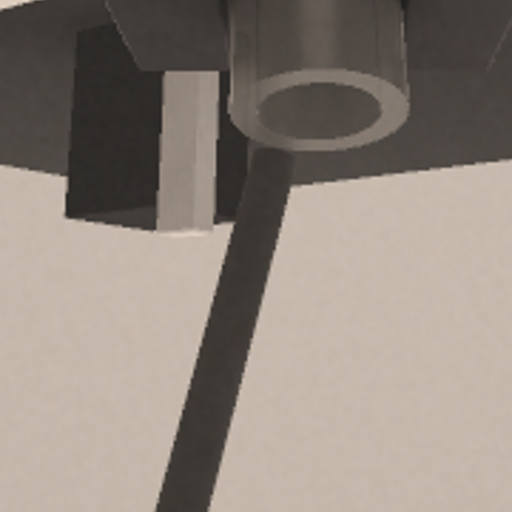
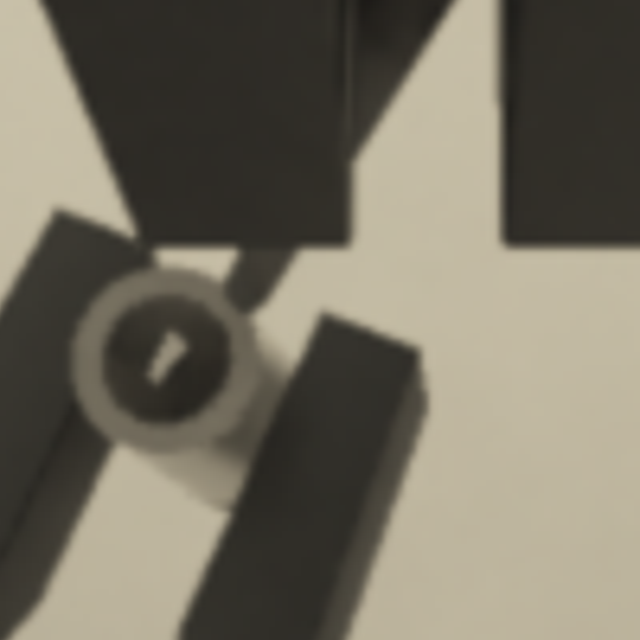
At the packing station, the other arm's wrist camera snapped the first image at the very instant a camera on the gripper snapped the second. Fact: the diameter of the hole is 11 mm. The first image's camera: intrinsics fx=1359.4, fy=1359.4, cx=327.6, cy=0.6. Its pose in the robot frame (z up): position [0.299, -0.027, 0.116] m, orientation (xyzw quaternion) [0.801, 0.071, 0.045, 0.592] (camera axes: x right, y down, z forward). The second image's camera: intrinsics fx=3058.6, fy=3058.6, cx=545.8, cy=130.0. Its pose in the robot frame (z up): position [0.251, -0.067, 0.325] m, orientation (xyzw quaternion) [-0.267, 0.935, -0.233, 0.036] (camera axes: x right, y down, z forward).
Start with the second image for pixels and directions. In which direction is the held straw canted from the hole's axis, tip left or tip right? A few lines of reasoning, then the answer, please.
Tip at (247, 288)
50 mm back along its center line: (288, 211)
If it were straight, that would be at (119, 140)
The difference has a component of 166.9 px right
At about 14.8 px/mm, that's 166.9 / 14.8 = 11.3 mm
Its rear end leans asin(11.3 / 50) = 13° that way, so its tip points left
Answer: Left

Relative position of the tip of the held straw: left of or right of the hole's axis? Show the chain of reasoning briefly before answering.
Tip at (247, 288), hole at (166, 359)
Gap along the axis ≈ 0.6 mm
Pushed straight in, it lands at (248, 290)
Its miss has a component of 80.5 px right
Scale that way ≈ 11.95 px/mm
Offset = 80.5 / 11.95 = 6.7 mm
Answer: Right

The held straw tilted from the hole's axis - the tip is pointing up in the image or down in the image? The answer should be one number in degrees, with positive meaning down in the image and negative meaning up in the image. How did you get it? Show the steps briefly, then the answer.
Tip at (247, 288)
50 mm back along its center line: (288, 211)
If it were straight, that would be at (119, 140)
The difference has a component of 68.4 px down in the image
At about 14.56 px/mm, that's 68.4 / 14.56 = 4.7 mm
Its rear end leans asin(4.7 / 50) = 5° that way, so its tip points up in the image
Answer: -5

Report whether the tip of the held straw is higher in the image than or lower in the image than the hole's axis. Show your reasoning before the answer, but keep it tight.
Tip at (247, 288), hole at (166, 359)
Gap along the axis ≈ 0.6 mm
Pushed straight in, it lands at (248, 290)
Its miss has a component of 68.6 px up in the image
Scale that way ≈ 11.9 px/mm
Offset = 68.6 / 11.9 = 5.8 mm
Answer: Higher

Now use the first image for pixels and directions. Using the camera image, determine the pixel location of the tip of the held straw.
(275, 158)

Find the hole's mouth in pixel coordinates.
(319, 112)

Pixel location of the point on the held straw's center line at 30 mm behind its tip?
(188, 487)

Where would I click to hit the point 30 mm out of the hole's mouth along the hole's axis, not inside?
(330, 464)

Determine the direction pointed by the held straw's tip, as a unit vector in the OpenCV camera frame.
[0.21, -0.83, 0.52]

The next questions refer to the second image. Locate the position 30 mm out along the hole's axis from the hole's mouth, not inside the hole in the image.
(85, 287)

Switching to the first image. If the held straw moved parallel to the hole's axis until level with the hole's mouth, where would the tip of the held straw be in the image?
(275, 152)
